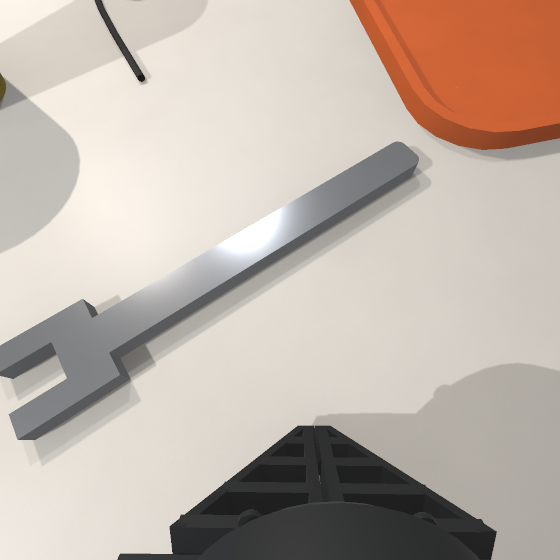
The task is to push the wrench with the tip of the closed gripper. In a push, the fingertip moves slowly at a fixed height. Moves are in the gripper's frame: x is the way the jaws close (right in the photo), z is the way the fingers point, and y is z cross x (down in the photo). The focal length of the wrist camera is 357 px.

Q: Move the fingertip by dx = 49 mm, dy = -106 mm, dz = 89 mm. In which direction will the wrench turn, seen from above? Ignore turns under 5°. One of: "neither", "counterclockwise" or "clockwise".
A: counterclockwise

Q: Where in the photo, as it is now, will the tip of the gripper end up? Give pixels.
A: (401, 143)

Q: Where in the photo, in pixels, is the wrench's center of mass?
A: (219, 270)
